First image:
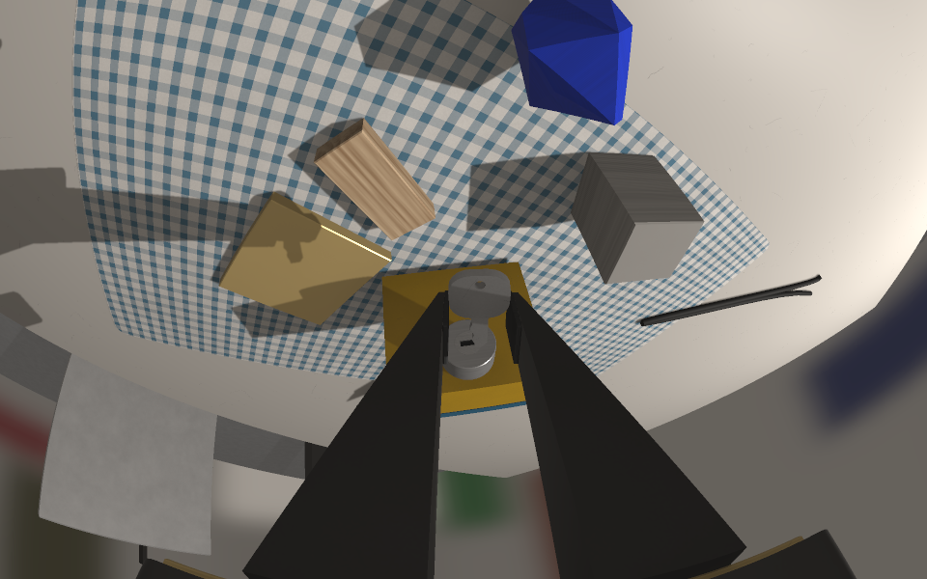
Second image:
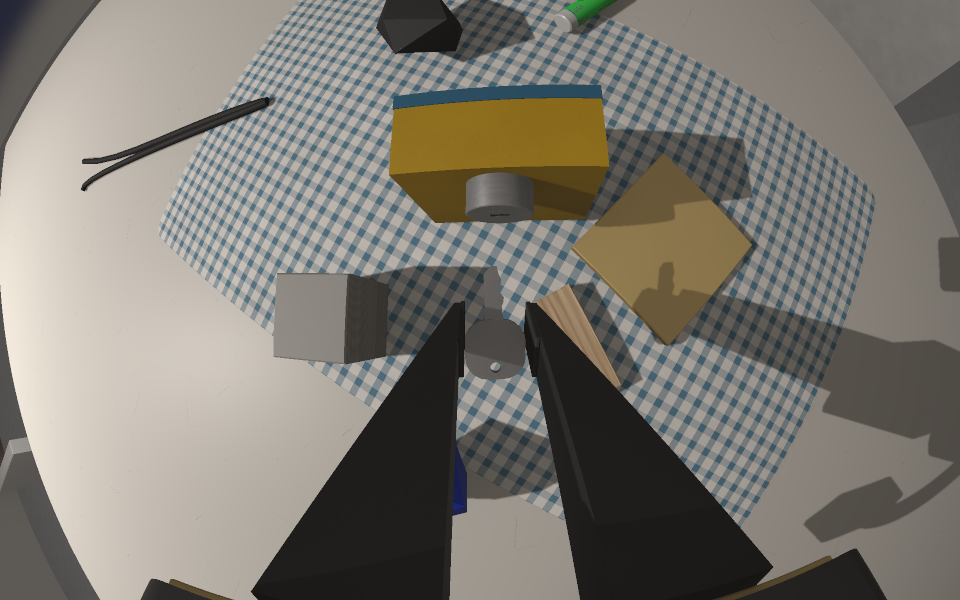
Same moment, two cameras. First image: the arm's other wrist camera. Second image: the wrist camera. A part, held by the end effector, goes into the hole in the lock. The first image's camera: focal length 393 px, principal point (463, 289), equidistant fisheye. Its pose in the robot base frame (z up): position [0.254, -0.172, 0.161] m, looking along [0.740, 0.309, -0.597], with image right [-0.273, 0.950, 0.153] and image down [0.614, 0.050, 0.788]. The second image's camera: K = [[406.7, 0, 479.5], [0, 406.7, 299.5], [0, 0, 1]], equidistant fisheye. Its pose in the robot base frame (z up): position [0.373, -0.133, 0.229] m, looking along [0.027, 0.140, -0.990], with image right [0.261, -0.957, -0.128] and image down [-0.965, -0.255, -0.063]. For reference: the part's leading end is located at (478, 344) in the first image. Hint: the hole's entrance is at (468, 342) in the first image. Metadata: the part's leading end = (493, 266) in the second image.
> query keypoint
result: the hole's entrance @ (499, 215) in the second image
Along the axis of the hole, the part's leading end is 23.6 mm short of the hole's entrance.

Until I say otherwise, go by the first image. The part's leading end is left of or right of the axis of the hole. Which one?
Right
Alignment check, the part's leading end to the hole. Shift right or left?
Left
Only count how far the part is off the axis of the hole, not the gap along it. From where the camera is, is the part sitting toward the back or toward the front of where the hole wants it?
front
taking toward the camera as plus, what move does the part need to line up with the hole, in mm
-14 mm
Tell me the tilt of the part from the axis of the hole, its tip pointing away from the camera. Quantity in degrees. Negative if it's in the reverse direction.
-7
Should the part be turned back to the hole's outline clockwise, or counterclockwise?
counterclockwise
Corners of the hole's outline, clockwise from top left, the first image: (459, 341), (475, 339), (476, 344), (460, 346)
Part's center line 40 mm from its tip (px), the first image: (479, 277)
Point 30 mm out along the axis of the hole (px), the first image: (469, 308)
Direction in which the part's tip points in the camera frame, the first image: [0.01, 0.70, 0.72]
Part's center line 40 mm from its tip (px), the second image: (495, 371)
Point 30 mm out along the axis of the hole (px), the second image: (500, 286)
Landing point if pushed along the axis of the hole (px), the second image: (493, 205)
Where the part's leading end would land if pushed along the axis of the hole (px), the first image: (475, 368)
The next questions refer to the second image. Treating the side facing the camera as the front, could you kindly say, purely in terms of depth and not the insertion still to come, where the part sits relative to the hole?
In front of it
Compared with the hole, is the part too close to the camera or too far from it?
Too close
